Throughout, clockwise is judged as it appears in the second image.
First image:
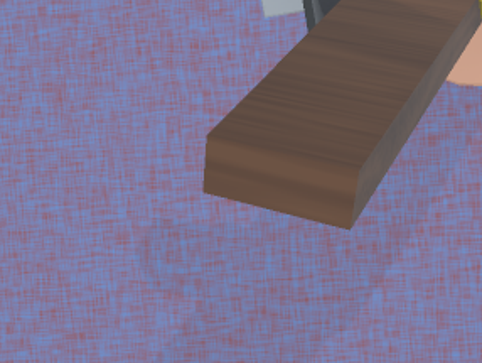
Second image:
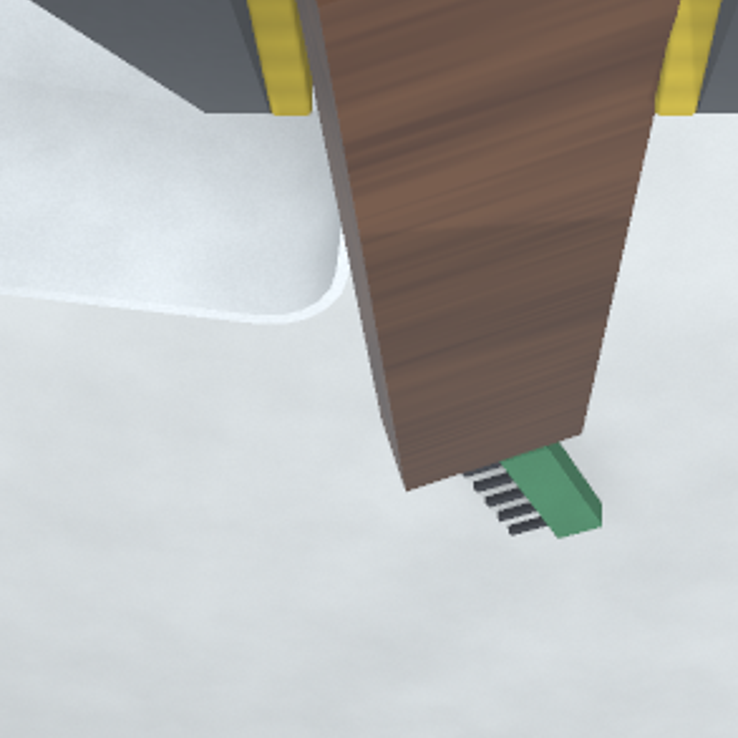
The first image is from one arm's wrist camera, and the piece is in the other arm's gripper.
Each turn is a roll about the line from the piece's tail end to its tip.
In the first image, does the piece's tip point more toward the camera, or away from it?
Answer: Toward
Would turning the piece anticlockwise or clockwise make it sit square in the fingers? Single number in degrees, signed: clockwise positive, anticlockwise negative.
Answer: +19
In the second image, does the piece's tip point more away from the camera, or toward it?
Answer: Away
